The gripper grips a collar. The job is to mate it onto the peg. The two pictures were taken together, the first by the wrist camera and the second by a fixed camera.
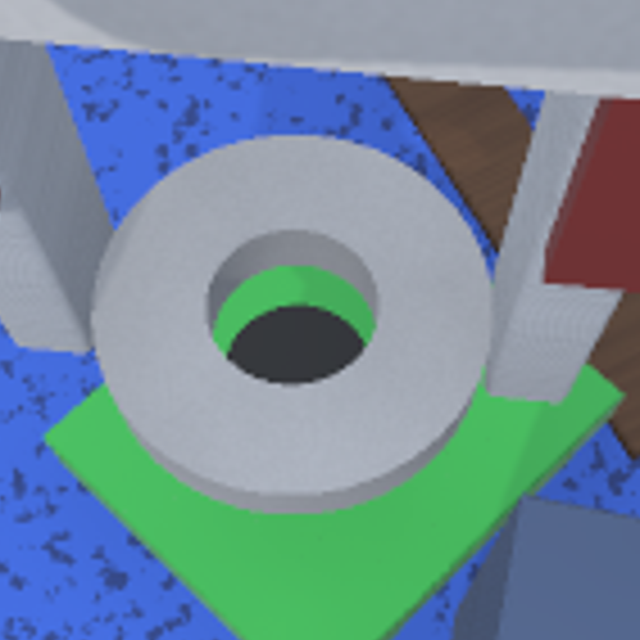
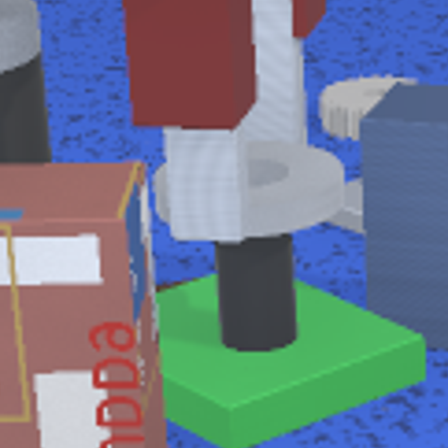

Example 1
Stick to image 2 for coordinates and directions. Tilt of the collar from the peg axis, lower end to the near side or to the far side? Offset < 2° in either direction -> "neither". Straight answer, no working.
neither
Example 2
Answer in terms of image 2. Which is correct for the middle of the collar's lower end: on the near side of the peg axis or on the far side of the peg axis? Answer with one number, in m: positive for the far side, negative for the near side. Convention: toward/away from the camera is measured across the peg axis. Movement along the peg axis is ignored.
0.0000
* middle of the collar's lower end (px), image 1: (295, 336)
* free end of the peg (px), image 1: (297, 370)
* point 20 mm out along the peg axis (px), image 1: (291, 297)
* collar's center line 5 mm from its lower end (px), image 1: (293, 318)
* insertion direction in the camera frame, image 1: [0.00, 0.26, 0.97]
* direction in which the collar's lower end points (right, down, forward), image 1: [0.00, 0.26, 0.97]
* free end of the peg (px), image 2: (253, 238)
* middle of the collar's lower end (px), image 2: (250, 203)
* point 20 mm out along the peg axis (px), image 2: (248, 165)
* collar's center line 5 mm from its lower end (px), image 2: (249, 184)
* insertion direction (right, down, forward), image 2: [0.04, 0.91, 0.42]
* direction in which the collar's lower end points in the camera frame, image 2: [0.04, 0.91, 0.42]
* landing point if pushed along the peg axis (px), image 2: (252, 238)
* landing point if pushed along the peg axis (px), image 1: (297, 370)
